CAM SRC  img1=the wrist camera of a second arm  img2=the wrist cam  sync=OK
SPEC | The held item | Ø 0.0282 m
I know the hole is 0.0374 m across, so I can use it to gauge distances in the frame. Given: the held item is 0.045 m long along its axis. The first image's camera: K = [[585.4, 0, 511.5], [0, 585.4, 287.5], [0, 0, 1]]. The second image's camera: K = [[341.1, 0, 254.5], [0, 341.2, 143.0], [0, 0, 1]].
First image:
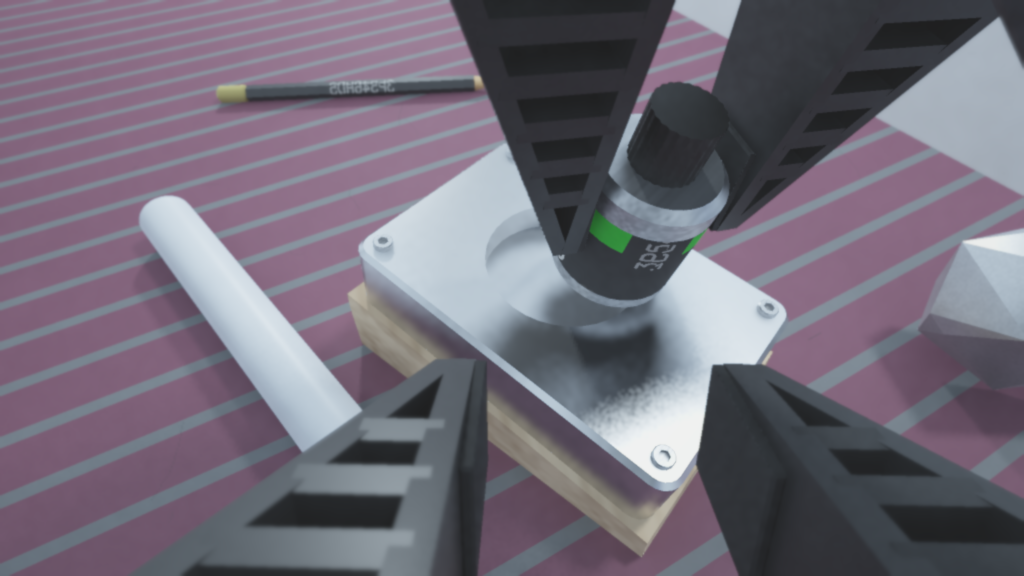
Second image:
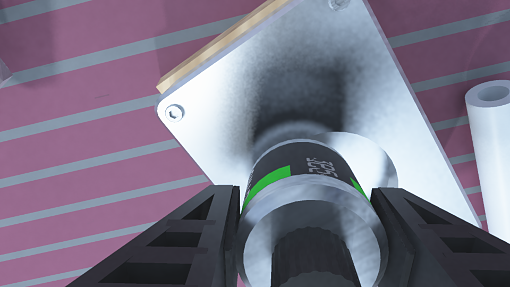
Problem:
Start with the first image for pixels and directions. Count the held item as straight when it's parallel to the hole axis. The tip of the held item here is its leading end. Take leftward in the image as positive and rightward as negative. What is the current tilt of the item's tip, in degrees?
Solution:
6°

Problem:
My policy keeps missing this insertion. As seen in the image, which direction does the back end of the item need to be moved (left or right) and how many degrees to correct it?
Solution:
Left, 6 degrees

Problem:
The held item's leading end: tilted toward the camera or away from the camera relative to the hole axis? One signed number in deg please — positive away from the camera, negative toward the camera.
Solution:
5

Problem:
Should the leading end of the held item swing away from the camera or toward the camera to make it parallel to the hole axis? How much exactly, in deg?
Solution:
Toward, 5°
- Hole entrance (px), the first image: (563, 261)
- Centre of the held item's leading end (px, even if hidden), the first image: (607, 259)
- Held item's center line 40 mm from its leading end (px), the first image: (677, 132)
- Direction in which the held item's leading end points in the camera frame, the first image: [-0.17, 0.52, 0.84]
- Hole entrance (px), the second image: (331, 193)
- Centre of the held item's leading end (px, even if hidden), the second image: (300, 186)
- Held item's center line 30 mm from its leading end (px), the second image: (309, 251)
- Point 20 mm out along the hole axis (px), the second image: (346, 239)
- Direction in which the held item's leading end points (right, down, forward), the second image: [0.07, -0.28, 0.96]
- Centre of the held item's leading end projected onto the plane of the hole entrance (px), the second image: (299, 181)
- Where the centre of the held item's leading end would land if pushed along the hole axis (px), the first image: (605, 267)
